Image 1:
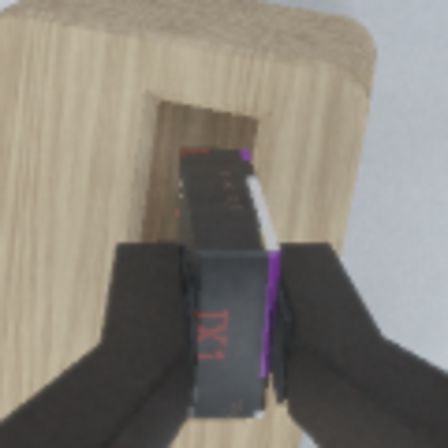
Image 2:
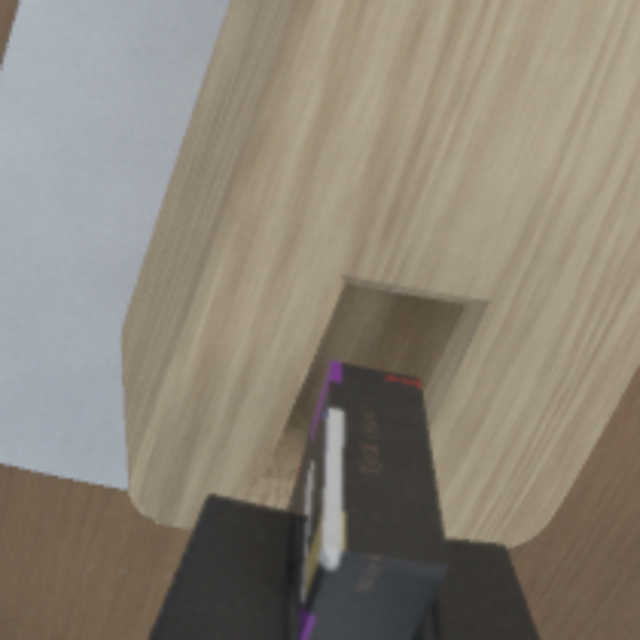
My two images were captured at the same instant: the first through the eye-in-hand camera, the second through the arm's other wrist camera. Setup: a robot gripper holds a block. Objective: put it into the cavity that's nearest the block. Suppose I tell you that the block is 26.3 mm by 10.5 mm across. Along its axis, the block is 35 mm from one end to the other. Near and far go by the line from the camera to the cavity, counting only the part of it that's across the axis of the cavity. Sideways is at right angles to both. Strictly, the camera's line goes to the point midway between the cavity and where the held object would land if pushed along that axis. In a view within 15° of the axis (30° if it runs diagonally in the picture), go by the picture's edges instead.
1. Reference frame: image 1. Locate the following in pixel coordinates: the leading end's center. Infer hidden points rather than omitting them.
(210, 223)
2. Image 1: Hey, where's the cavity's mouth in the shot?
(192, 204)
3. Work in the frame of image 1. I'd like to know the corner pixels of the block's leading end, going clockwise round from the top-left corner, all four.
(184, 151), (242, 151), (234, 291), (179, 291)
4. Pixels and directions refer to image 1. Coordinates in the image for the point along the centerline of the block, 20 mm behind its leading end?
(222, 286)
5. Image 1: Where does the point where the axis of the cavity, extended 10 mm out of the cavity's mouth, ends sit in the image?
(180, 227)
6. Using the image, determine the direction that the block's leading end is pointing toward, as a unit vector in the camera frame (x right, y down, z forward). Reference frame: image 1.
[-0.03, -0.26, 0.96]
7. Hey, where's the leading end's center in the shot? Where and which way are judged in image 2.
(347, 455)
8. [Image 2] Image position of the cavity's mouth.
(365, 405)
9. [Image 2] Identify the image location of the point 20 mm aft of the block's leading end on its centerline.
(347, 561)
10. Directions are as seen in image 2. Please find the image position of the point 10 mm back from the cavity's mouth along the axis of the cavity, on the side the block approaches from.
(387, 453)
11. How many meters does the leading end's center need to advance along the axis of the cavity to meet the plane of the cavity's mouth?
0.0094 m
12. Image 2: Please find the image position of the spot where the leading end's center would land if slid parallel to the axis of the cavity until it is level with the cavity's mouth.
(329, 409)
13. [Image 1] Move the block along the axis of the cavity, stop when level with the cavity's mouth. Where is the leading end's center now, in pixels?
(220, 202)
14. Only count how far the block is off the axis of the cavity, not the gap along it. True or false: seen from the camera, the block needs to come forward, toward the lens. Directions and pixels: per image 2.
False
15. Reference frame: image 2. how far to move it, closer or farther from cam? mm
farther, 1.6 mm
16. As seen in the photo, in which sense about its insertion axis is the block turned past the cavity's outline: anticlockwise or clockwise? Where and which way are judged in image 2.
anticlockwise
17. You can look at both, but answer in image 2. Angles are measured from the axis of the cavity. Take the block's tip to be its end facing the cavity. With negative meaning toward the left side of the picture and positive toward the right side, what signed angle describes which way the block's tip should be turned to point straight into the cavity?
-11°
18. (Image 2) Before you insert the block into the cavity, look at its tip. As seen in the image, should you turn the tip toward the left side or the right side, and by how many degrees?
The left side, 11 degrees
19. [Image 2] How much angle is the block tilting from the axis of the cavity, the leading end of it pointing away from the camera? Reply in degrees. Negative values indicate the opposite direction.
+11
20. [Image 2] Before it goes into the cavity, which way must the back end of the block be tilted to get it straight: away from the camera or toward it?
The back end must be tilted 11° away from the camera.
